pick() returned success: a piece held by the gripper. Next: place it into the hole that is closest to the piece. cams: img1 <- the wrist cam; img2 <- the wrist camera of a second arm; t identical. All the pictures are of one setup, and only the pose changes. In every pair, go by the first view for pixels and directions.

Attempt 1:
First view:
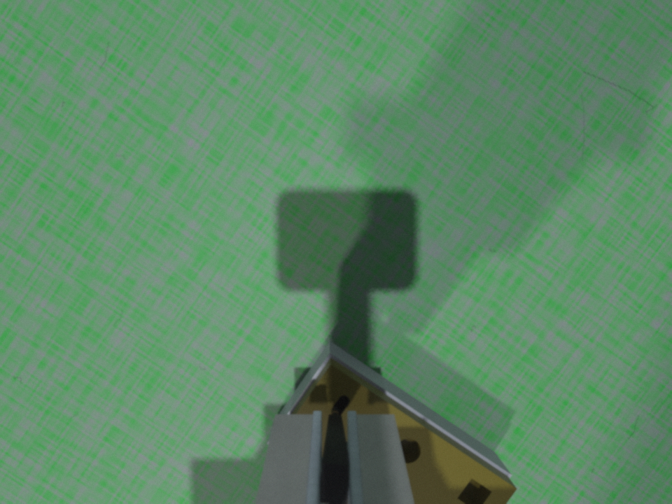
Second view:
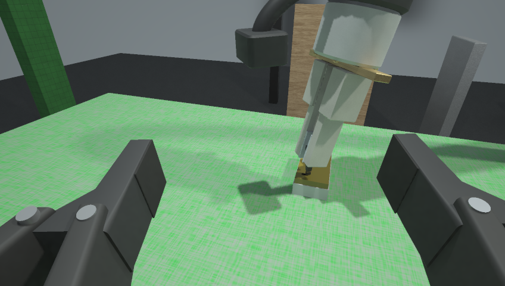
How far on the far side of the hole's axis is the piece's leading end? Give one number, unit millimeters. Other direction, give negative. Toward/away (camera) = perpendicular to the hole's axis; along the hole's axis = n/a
+2.8
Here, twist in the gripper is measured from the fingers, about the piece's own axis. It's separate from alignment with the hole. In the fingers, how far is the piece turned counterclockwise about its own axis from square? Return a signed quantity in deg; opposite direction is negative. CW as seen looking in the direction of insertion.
-5
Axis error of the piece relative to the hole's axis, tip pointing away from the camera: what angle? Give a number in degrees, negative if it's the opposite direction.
+2
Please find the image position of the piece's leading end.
(334, 415)

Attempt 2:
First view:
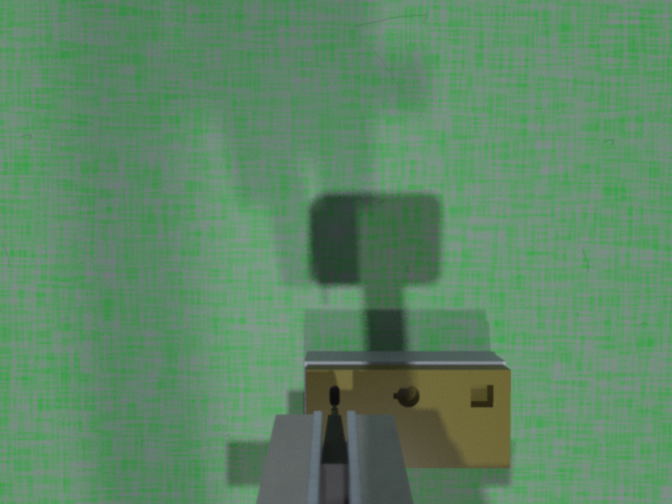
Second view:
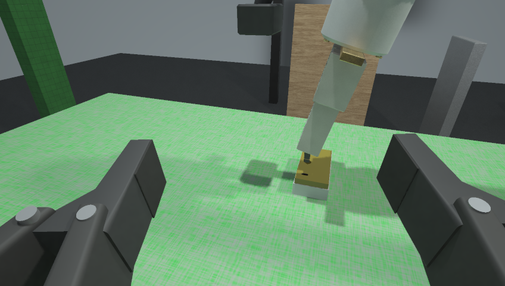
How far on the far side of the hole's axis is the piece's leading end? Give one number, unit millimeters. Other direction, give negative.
0.0
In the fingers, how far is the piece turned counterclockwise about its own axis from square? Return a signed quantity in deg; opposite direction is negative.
0
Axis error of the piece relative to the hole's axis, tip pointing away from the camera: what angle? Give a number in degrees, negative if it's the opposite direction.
0
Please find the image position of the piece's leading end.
(334, 415)

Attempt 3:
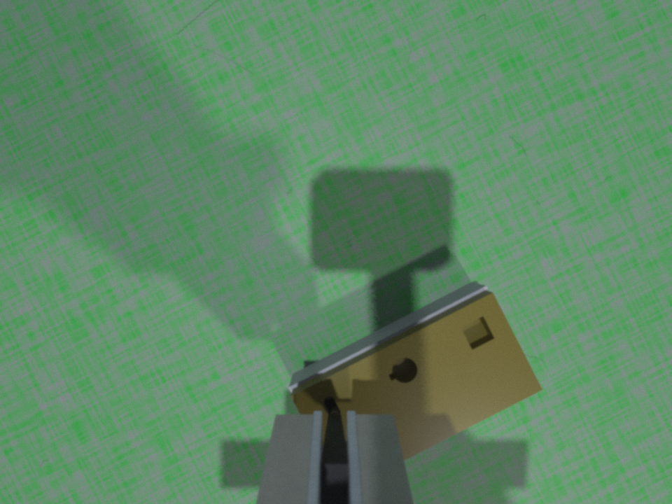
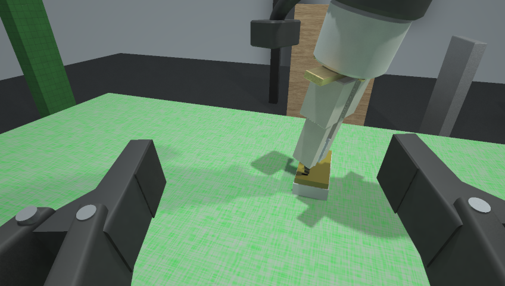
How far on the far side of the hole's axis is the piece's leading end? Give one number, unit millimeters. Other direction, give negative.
+1.6
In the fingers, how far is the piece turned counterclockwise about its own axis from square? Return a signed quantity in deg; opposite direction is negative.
0
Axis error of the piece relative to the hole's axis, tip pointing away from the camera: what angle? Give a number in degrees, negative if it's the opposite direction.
0
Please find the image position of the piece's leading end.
(334, 415)

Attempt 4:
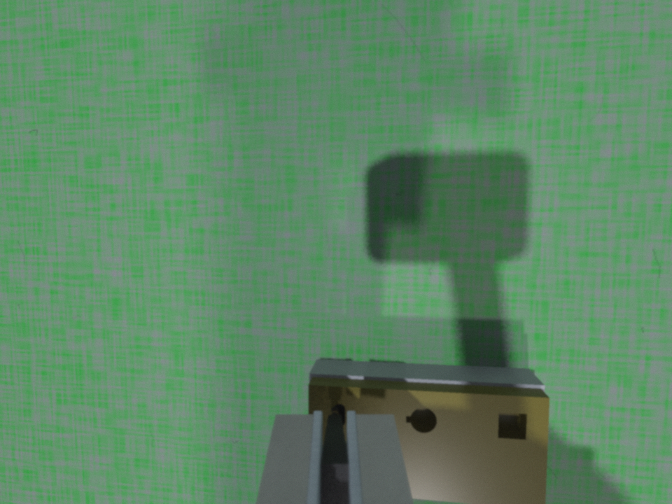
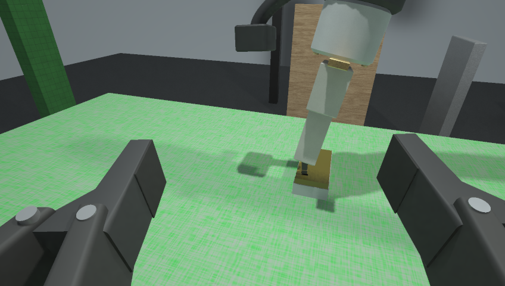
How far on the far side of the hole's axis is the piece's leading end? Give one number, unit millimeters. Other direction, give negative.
-0.4
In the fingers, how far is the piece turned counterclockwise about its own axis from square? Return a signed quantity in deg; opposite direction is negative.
0
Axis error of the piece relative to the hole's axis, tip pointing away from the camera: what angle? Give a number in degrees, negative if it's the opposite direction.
+5
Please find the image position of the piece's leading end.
(334, 415)

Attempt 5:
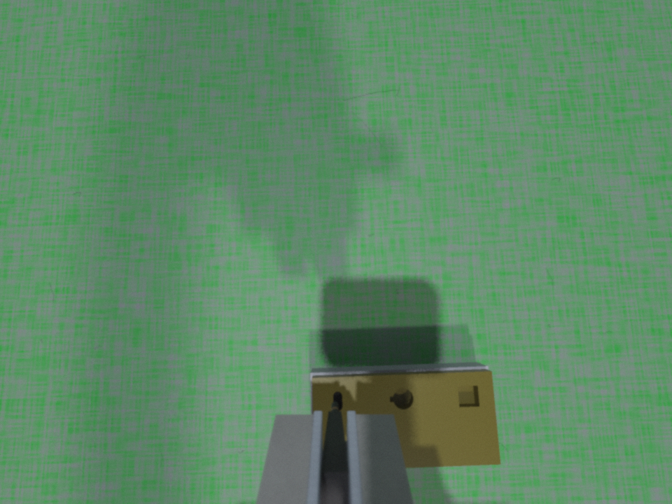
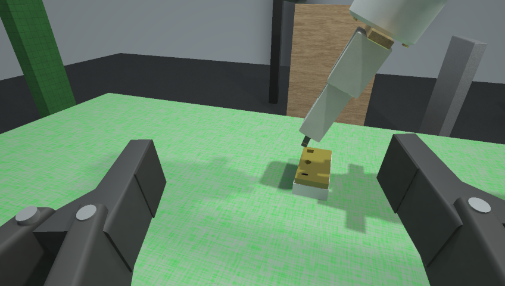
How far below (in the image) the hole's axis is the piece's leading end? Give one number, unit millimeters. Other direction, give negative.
-4.8
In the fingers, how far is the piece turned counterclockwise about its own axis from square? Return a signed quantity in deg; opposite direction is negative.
0
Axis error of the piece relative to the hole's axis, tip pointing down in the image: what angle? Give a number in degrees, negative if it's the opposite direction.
-15
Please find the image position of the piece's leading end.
(335, 410)
